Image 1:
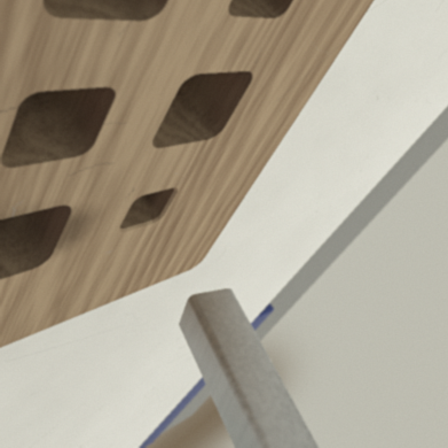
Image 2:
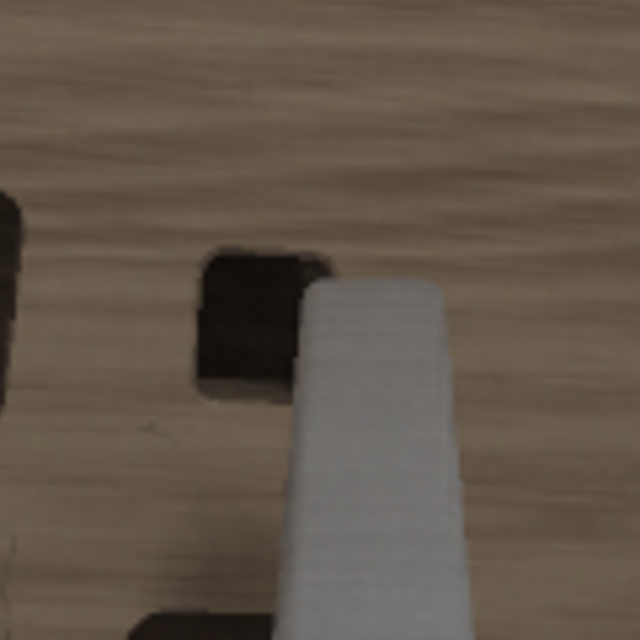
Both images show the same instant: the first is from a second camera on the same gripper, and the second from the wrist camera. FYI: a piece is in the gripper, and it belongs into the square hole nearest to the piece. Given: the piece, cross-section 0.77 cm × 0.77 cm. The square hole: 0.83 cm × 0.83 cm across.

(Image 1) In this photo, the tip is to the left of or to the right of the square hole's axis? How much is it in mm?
Left, 2.3 mm
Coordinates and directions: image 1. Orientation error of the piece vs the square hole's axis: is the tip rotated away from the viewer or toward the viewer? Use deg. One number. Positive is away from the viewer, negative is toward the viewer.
18
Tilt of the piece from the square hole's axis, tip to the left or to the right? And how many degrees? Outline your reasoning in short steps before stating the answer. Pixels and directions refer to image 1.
Tip at [205, 306]
20 mm back along its center line: [259, 413]
If it were straight, that would be at [283, 407]
The difference has a component of 21.2 px to the left
At about 7.32 px/mm, that's 21.2 / 7.32 = 2.9 mm
Its back end leans asin(2.9 / 20) = 8° that way, so its tip points to the right
Answer: Right, 8°
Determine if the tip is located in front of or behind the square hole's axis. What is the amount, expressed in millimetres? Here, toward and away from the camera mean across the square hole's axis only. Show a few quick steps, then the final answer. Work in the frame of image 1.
Tip at [205, 306], square hole at [148, 209]
Gap along the axis ≈ 18.2 mm
Pushed straight in, it lands at [141, 223]
Its miss has a component of 7.3 px away from the viewer
Scale that way ≈ 2.59 px/mm
Offset = 7.3 / 2.59 = 2.8 mm
Answer: Behind, 2.8 mm
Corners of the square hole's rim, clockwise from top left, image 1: [136, 198], [178, 187], [159, 220], [118, 232]
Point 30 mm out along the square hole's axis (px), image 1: [260, 352]
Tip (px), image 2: [373, 351]
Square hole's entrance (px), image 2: [265, 329]
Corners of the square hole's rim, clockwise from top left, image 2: [204, 251], [336, 259], [327, 407], [191, 400]
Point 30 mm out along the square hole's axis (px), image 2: [341, 367]
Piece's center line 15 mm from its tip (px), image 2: [373, 480]
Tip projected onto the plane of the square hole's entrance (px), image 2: [323, 330]
